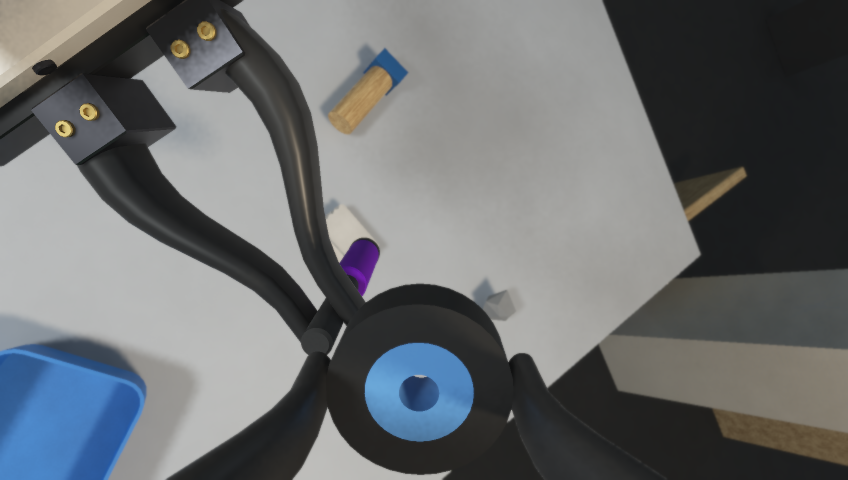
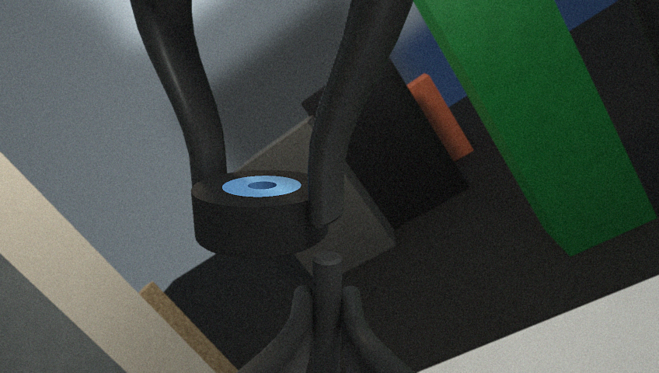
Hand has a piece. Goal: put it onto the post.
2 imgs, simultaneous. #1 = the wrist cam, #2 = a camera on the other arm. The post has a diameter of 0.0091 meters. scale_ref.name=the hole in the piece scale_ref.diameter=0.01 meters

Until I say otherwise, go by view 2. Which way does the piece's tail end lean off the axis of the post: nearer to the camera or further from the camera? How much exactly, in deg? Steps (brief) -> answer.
If it were straight, the piece would be seen about 68° from end-on
It's seen about 67° from end-on
Its tail end leans 68 - 67 = 1° nearer to the camera, so its leading end points further from the camera
=> Nearer, 1 degree
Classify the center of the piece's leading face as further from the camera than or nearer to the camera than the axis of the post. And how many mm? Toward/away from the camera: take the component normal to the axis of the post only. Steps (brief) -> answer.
View 2: leading end at (263,230), post at (327,255)
View 1: leading end at (421,361), post at (316,344)
Let g be the gap along the axis, d the offset away from view 2's camera, and s the offset to the right in view 2
s ≈ -20.8 mm
In view 2 it looks 8.9 mm out along the axis: 0.9 g + 0.43 d + 0.04 s = 8.9
In view 1 it looks 28.2 mm across the axis (right is positive): 0.91 d - 0.42 s = 28.2
Solving: g = 0.6 mm, d = 21.4 mm
=> Further, 21.4 mm
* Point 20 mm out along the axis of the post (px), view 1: (296,381)
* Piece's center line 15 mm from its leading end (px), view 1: (419,389)
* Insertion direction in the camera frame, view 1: [0.01, -0.22, 0.97]
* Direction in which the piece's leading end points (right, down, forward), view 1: [0.03, -0.22, 0.98]
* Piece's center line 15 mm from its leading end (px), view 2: (262,189)
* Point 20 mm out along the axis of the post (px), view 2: (327,193)
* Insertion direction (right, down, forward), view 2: [-0.01, 0.97, 0.26]
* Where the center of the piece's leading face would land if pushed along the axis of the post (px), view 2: (263,231)
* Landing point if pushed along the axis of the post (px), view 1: (421,360)
